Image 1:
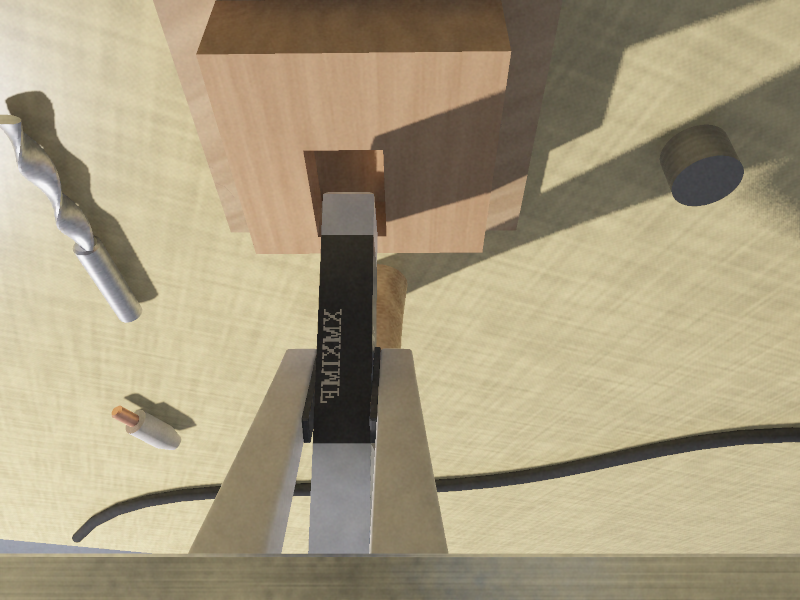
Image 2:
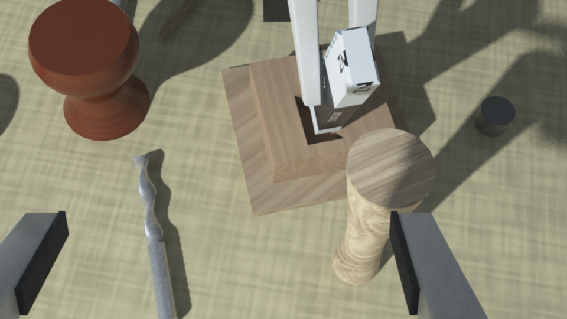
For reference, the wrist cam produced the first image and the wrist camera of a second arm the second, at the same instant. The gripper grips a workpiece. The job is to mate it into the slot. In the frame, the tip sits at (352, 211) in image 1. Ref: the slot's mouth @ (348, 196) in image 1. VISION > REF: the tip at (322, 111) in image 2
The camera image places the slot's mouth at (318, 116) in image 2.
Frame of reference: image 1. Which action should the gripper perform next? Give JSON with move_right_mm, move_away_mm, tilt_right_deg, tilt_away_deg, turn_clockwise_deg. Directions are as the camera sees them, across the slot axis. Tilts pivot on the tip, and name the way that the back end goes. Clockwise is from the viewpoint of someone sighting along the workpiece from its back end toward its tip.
{"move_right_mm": -1.1, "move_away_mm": 0.0, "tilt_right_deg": -2, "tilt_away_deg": -19, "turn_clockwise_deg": -1}
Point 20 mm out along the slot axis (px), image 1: (342, 268)
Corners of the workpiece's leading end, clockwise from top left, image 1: (328, 191), (369, 191), (373, 228), (337, 228)
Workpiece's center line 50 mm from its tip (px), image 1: (346, 456)
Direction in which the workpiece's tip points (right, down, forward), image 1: [0.00, -0.95, 0.31]
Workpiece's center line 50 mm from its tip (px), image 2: (343, 78)
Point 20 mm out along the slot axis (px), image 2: (322, 90)
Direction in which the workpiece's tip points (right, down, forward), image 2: [-0.09, 0.15, 0.98]
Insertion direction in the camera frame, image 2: [-0.03, 0.46, 0.89]
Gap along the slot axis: 4 mm
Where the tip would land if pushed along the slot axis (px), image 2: (321, 116)
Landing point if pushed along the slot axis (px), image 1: (353, 197)
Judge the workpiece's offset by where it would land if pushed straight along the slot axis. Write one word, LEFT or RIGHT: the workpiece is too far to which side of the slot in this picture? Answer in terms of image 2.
RIGHT
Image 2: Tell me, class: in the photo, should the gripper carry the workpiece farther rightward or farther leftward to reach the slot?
It should carry it farther leftward.
